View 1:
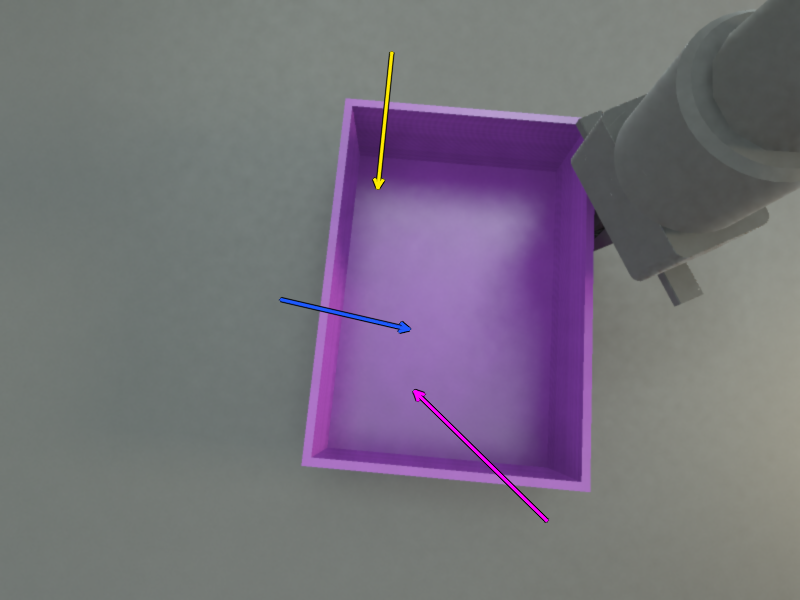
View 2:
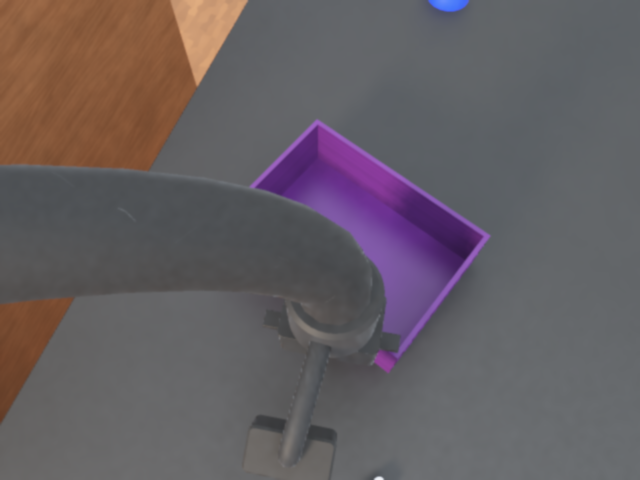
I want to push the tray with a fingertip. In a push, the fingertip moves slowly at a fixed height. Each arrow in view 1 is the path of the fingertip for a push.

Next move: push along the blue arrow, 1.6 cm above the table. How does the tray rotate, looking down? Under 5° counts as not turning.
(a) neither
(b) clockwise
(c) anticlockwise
c
